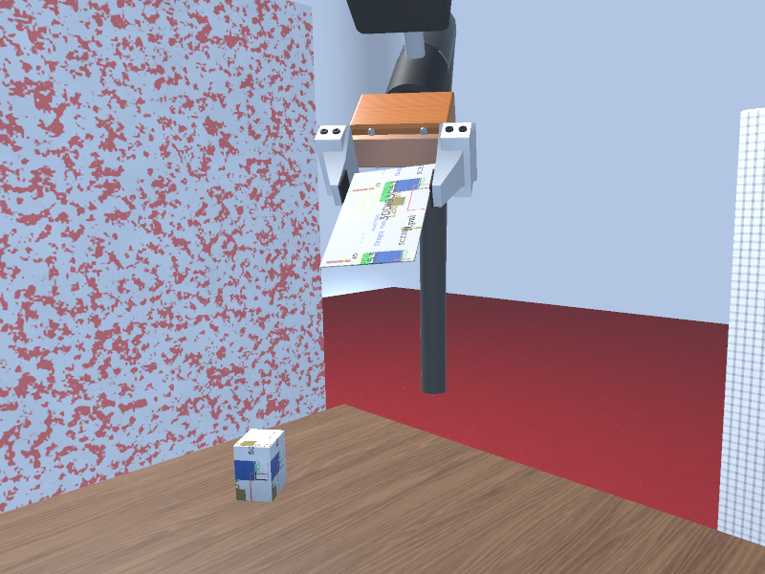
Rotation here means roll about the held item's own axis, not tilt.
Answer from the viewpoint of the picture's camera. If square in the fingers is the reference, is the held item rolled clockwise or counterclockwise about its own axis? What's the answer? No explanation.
counterclockwise
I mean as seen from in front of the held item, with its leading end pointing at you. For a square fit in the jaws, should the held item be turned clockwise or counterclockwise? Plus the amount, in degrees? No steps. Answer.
clockwise, 8°
